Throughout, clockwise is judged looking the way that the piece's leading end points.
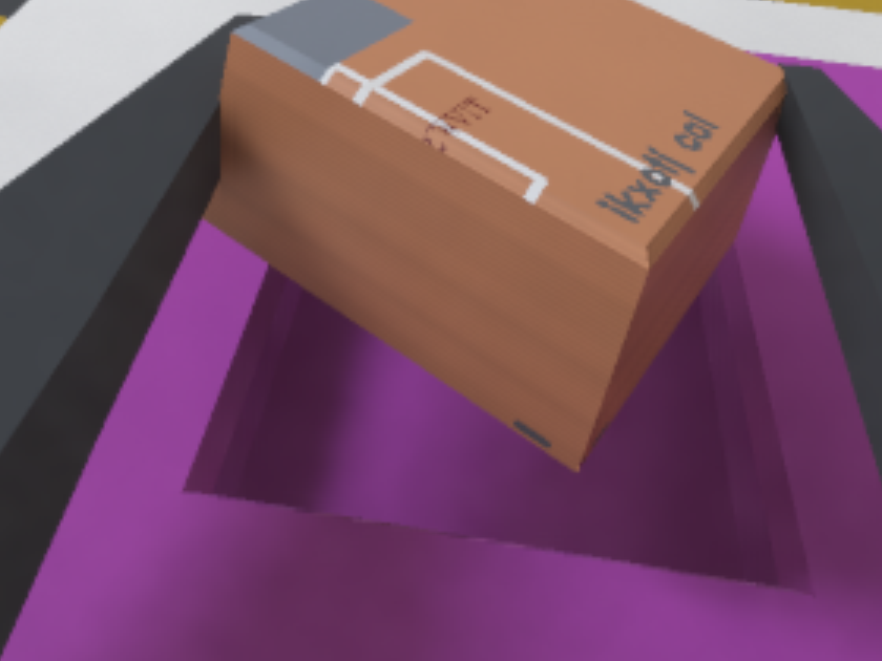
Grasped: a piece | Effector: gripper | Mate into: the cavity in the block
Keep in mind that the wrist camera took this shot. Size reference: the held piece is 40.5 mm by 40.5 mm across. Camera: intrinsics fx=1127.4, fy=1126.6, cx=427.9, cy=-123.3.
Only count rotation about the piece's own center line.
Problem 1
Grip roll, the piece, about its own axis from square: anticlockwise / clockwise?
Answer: clockwise
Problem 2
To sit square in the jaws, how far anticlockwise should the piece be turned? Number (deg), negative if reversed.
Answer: 26
